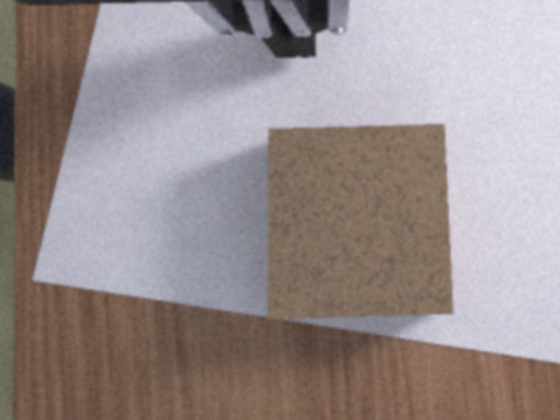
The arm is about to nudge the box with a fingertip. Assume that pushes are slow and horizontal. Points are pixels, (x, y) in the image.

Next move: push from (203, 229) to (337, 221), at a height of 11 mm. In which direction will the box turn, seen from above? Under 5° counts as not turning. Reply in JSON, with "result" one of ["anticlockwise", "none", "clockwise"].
{"result": "none"}
